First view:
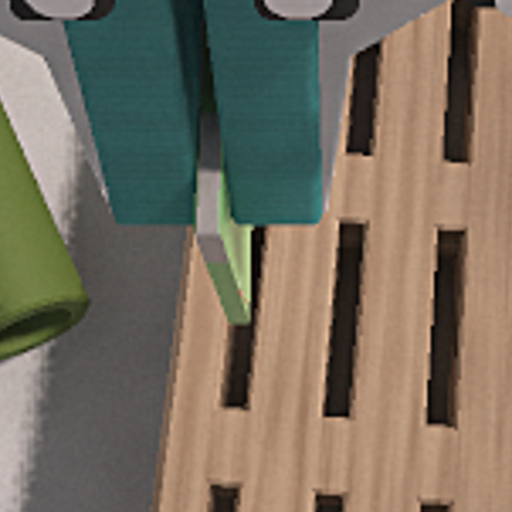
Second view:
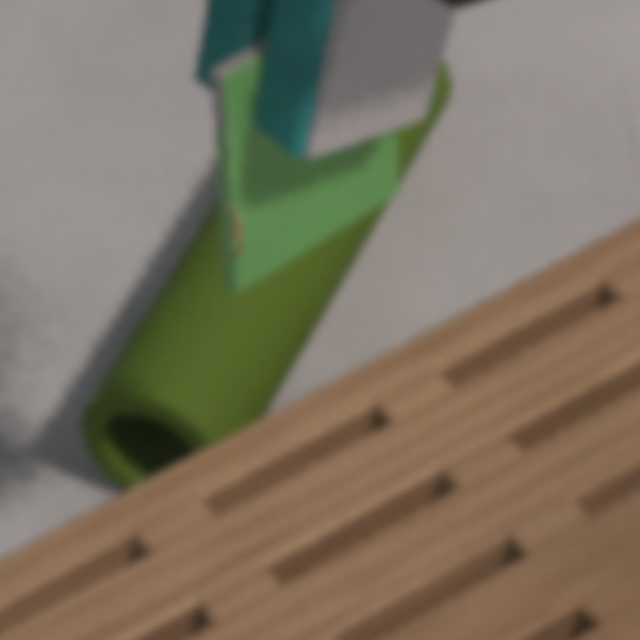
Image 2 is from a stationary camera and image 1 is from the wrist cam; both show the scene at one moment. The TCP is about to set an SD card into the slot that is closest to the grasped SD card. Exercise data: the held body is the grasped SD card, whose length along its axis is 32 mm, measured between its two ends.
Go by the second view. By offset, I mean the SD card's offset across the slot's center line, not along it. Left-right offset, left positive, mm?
-2.8 mm

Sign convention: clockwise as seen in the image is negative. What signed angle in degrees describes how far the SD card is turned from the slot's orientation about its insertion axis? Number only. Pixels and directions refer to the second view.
4.8

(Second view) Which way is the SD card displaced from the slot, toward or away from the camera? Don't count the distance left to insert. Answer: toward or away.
toward
